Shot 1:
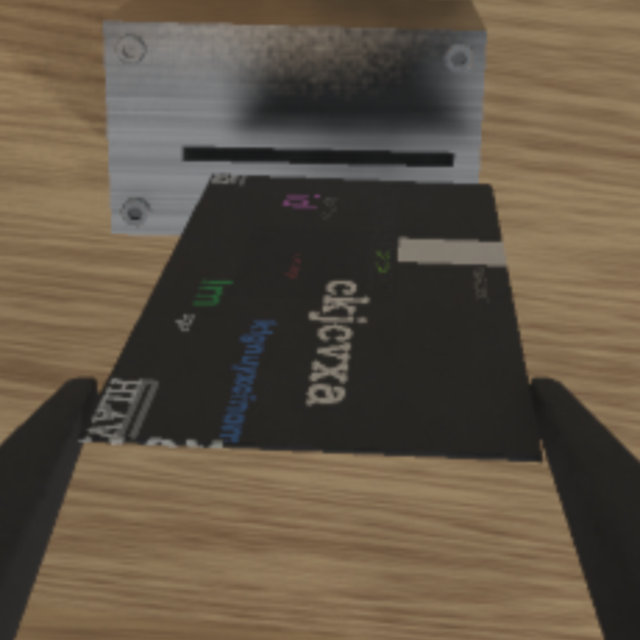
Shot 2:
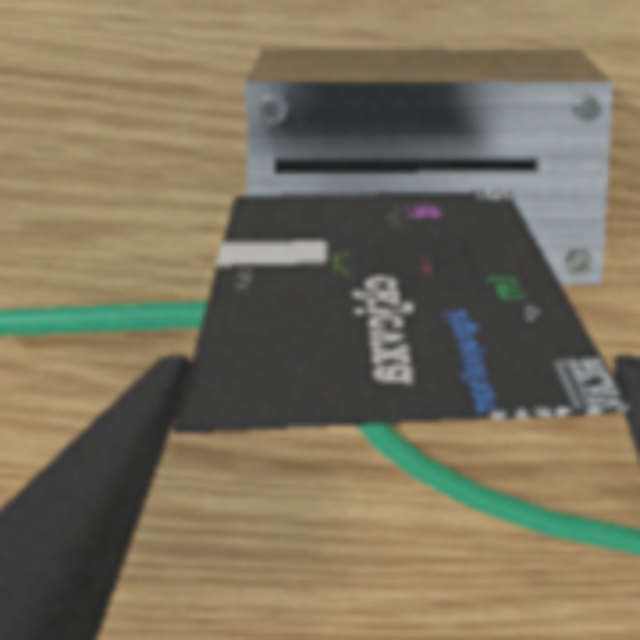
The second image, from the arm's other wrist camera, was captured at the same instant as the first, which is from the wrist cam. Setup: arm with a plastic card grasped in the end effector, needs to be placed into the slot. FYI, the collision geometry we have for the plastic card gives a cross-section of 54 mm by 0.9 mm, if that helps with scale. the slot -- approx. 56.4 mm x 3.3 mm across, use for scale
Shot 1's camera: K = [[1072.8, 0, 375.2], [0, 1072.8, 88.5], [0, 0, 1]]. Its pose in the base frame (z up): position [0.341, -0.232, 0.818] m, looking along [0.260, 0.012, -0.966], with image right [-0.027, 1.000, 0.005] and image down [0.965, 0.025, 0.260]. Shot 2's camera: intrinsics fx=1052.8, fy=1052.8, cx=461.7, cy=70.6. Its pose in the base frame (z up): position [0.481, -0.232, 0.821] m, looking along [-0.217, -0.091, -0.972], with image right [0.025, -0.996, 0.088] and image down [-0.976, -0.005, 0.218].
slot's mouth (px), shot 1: [318, 156]
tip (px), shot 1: [351, 180]
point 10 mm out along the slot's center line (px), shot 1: [316, 172]
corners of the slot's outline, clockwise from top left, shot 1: [182, 145], [454, 152], [453, 167], [182, 160]
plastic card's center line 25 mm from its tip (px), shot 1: [343, 234]
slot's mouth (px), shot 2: [407, 166]
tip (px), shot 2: [373, 194]
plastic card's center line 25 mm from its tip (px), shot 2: [380, 239]
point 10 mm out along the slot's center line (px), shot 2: [408, 181]
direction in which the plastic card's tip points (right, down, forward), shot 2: [-0.13, -0.20, 0.97]
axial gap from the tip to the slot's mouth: 16 mm
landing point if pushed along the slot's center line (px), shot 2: [373, 169]
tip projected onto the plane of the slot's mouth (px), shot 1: [353, 154]

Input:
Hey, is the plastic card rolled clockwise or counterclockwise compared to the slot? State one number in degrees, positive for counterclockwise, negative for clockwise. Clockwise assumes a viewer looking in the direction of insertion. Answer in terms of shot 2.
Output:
0

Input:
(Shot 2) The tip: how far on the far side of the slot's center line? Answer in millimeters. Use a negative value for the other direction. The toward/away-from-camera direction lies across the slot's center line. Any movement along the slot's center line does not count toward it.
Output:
0

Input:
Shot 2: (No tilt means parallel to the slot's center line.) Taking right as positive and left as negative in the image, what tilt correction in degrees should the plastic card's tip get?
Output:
2°

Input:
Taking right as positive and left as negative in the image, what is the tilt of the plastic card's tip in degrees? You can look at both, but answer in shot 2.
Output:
-2°

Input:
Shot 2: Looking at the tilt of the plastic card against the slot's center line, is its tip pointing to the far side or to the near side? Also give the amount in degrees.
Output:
1° to the far side

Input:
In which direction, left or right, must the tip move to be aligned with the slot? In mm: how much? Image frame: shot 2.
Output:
7 mm right
